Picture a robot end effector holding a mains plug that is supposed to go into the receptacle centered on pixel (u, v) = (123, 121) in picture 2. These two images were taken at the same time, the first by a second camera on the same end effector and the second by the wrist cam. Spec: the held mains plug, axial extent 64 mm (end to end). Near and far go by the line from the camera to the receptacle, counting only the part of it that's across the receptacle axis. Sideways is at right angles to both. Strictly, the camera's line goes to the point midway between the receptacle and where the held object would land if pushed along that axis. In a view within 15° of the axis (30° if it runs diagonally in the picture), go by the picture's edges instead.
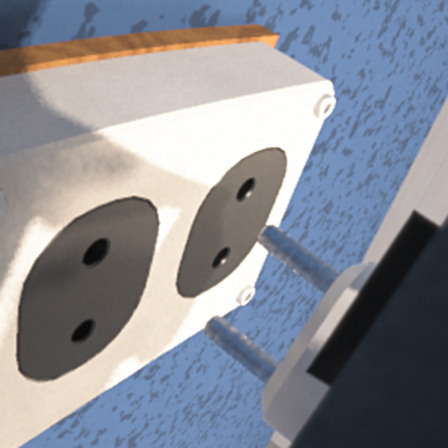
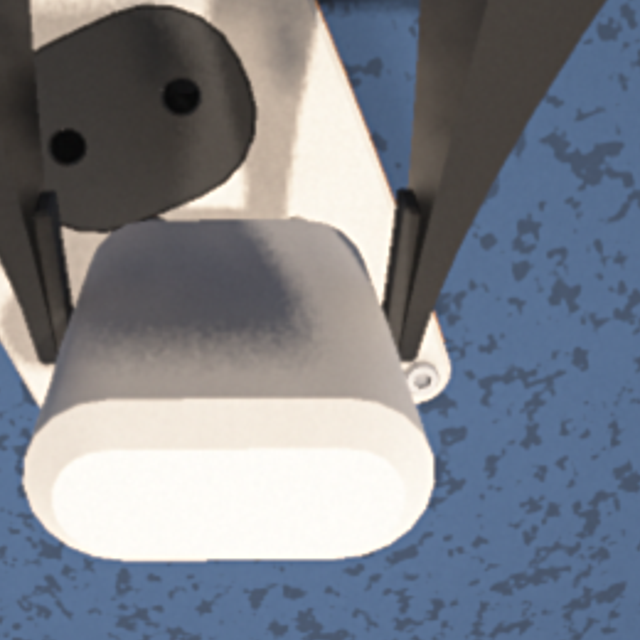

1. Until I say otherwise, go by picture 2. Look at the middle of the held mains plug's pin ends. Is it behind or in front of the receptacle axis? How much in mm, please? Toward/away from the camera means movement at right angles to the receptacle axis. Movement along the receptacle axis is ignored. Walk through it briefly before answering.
Picture 2: tip at (227, 229), receptacle at (123, 121)
Picture 1: tip at (236, 278), receptacle at (89, 294)
Let g be the gap along the axis, d the offset away from picture 2's camera, and s the offset to the right in picture 2
s ≈ 17.3 mm
In picture 2 it looks 7.8 mm out along the axis: 0.24 g + 0.94 d - 0.24 s = 7.8
In picture 1 it looks 16.6 mm out along the axis: 0.87 g + 0.47 d - 0.15 s = 16.6
Solving: g = 17.6 mm, d = 8.2 mm
Answer: 8.2 mm behind
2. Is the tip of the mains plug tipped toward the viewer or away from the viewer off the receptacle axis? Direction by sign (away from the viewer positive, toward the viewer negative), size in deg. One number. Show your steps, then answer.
If it were straight, the mains plug would be seen about 19° from end-on
It's seen about 19° from end-on
Its back end leans 19 - 19 = 0°
Answer: 0
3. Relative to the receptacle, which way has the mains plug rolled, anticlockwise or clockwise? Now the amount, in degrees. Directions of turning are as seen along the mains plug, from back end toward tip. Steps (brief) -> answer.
Across its tip, its midline runs from (142, 230) to (312, 229)
Matched to the receptacle, that would run from (149, 260) to (306, 198)
So it's rolled about 23° clockwise
Answer: 23 degrees clockwise
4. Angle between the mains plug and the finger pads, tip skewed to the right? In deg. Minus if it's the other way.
0
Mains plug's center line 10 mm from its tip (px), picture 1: (280, 313)
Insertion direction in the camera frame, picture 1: [-0.80, -0.57, 0.20]
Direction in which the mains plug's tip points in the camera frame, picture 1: [-0.80, -0.57, 0.20]
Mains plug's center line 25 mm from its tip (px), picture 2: (227, 302)
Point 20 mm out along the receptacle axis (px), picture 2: (108, 155)
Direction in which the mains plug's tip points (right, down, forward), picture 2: [0.00, -0.55, 0.84]
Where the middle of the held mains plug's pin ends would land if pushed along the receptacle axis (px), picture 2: (226, 191)
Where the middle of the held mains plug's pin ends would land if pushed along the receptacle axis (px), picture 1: (164, 222)
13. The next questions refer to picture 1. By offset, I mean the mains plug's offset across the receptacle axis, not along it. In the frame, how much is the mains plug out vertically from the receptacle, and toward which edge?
18.7 mm, toward the top edge
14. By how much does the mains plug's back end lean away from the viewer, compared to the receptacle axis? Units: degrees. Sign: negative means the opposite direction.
0
